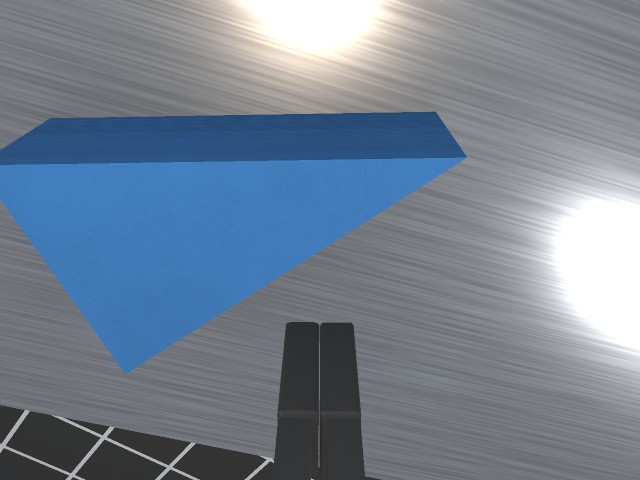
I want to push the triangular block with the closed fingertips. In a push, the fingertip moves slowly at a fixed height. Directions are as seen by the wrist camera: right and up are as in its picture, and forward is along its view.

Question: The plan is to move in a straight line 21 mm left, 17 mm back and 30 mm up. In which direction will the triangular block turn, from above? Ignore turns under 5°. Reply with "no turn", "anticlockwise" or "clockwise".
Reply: anticlockwise
